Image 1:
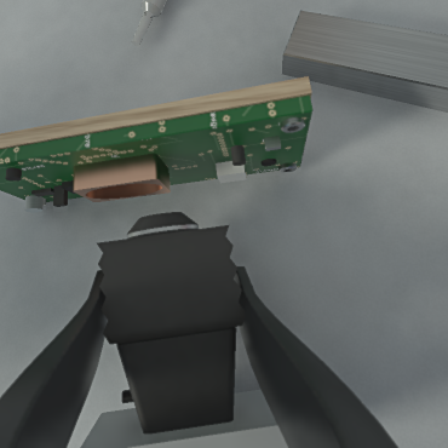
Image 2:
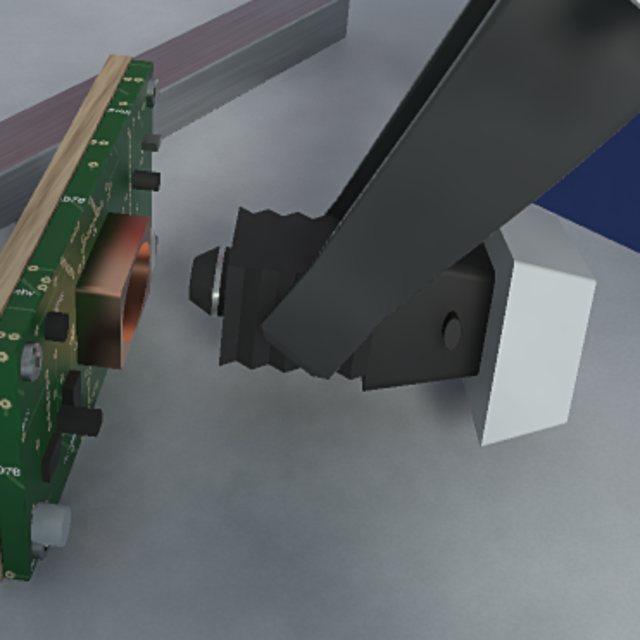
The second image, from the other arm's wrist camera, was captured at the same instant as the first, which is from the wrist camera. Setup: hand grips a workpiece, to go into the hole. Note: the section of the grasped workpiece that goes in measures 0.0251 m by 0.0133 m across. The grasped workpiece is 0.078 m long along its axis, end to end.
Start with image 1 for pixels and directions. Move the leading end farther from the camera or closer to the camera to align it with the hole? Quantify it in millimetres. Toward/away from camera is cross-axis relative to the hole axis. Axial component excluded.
farther, 1 mm

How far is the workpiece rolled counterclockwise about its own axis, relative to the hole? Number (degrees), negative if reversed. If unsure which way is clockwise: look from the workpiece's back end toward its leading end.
-14

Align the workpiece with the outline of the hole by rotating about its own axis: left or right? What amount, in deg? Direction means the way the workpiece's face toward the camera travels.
left, 14 deg

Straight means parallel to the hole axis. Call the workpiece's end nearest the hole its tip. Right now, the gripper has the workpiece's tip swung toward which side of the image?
Left

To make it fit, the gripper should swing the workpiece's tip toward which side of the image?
Right

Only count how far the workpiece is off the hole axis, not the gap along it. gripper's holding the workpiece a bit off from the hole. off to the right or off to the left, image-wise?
to the right

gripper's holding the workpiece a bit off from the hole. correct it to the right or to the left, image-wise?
to the left

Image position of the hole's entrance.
(123, 191)

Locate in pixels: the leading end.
(160, 215)

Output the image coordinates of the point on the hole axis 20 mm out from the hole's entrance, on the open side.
(125, 247)

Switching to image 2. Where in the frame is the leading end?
(192, 278)

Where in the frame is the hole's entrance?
(136, 291)

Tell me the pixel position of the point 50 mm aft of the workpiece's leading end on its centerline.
(426, 301)

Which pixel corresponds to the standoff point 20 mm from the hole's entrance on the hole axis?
(232, 302)

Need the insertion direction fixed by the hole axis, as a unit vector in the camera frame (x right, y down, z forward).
[-0.98, -0.12, 0.14]

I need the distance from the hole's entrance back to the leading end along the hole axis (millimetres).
10 mm

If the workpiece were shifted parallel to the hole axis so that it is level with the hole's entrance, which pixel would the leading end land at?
(147, 273)

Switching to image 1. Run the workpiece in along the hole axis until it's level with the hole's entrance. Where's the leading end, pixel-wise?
(159, 189)

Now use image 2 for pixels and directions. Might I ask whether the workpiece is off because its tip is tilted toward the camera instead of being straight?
Yes

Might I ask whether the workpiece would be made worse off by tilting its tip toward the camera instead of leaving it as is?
Yes
